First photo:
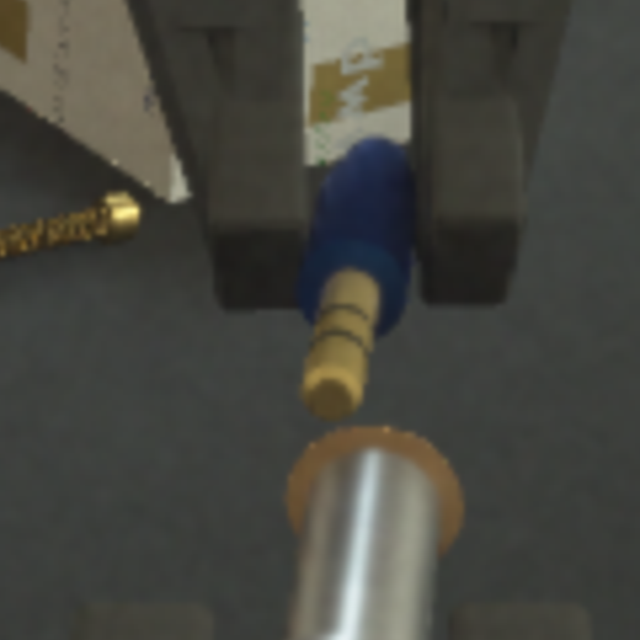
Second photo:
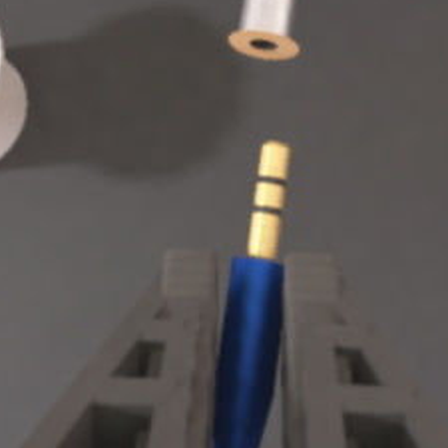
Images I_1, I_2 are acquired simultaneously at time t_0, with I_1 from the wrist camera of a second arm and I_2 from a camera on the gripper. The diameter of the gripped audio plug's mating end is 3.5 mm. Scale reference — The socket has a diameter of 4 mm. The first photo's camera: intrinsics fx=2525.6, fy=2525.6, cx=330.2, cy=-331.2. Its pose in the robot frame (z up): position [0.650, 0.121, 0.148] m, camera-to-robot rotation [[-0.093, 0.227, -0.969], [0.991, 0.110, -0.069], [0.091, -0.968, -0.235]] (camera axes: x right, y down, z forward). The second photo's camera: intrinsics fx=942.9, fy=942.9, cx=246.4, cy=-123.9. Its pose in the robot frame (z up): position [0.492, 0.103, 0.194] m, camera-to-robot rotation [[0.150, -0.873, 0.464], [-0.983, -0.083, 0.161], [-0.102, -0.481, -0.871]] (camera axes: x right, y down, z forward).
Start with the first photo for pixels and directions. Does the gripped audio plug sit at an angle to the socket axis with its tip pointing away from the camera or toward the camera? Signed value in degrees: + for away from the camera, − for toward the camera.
-6
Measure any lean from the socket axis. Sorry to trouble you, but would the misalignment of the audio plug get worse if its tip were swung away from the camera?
No
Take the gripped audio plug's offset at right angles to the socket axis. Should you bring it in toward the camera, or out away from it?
In toward the camera
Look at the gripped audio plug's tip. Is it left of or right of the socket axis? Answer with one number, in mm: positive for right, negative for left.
-3.3
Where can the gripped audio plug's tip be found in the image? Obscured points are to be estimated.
(330, 397)
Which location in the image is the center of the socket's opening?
(374, 503)
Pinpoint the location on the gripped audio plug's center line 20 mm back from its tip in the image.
(359, 252)
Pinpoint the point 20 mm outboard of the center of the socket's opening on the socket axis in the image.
(402, 299)
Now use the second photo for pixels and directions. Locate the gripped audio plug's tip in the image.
(277, 143)
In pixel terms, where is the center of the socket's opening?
(263, 44)
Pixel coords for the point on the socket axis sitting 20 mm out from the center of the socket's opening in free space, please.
(239, 198)
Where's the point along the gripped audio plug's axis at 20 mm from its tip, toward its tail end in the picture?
(253, 316)
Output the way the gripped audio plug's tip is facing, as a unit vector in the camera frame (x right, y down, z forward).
[0.15, -0.89, 0.43]
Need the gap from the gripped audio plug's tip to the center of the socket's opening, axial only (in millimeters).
12.2
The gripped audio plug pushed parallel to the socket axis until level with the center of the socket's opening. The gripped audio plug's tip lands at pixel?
(289, 54)
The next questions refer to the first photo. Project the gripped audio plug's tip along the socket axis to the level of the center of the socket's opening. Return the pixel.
(307, 529)
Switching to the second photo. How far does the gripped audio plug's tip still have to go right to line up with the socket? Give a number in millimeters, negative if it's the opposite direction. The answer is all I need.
-3.6
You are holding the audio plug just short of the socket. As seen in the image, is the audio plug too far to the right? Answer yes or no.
Yes
